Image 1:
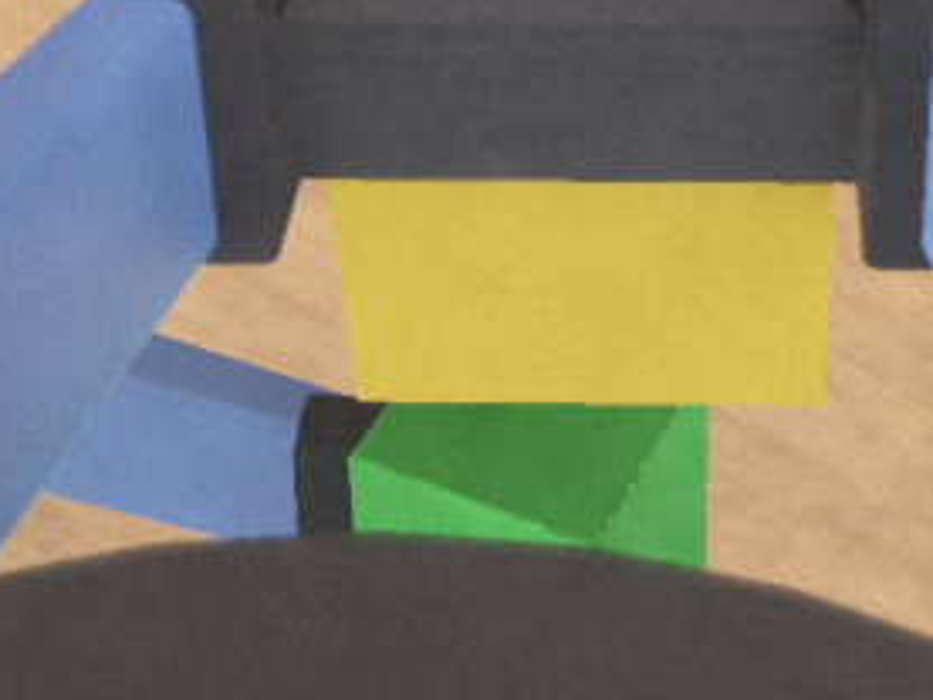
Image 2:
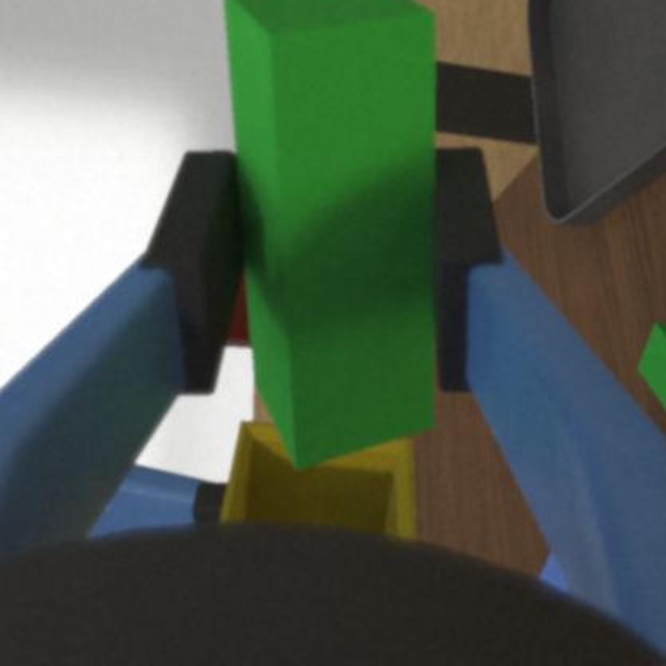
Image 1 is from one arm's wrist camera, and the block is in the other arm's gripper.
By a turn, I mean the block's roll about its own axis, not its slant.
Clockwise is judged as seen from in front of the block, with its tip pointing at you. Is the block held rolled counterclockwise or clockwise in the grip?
Clockwise
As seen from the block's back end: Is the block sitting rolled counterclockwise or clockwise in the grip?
Counterclockwise
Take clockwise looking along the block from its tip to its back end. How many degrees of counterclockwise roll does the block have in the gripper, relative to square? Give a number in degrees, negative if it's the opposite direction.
-23.1
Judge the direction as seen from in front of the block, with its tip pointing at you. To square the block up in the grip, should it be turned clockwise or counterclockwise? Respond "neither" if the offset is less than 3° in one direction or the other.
Counterclockwise
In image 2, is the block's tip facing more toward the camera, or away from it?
Away
